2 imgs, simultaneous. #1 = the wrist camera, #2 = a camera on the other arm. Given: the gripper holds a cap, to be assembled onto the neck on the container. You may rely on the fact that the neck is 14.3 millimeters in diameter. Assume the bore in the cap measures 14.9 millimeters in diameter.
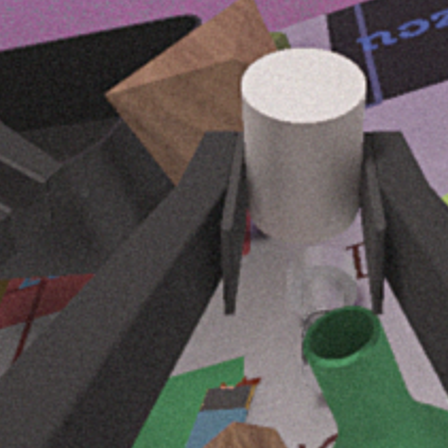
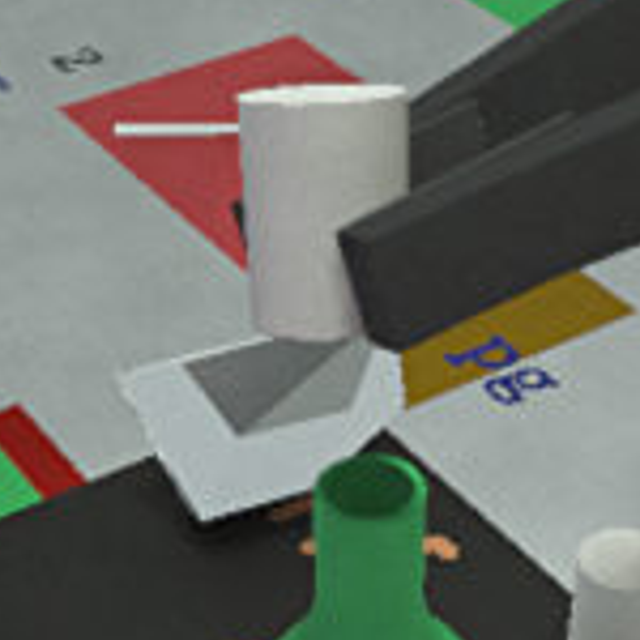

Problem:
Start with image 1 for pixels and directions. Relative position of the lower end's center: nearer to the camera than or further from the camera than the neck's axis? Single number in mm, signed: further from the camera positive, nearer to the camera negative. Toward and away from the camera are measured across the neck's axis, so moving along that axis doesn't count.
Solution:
+3.5

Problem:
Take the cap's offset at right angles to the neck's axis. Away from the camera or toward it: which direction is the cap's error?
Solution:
Away from the camera.

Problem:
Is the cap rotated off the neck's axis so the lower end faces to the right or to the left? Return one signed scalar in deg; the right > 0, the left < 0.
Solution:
-16

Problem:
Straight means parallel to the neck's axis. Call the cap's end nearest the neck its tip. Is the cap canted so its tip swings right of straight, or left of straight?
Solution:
Left

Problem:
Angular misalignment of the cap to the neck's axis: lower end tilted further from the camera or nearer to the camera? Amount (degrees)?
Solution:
further, 14°

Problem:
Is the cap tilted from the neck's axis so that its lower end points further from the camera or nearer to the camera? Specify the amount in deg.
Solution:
further, 14°
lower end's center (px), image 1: (303, 204)
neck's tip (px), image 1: (341, 334)
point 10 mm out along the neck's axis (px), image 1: (322, 290)
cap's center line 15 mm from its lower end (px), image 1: (303, 133)
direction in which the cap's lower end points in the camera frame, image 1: [0.00, 0.81, 0.59]
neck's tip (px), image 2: (369, 488)
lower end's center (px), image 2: (331, 322)
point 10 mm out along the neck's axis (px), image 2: (369, 423)
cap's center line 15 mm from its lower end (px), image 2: (325, 186)
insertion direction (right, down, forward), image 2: [0.01, 0.68, 0.74]
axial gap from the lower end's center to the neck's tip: 24.8 mm
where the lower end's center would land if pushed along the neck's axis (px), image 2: (334, 491)
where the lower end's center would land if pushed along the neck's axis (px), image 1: (349, 315)
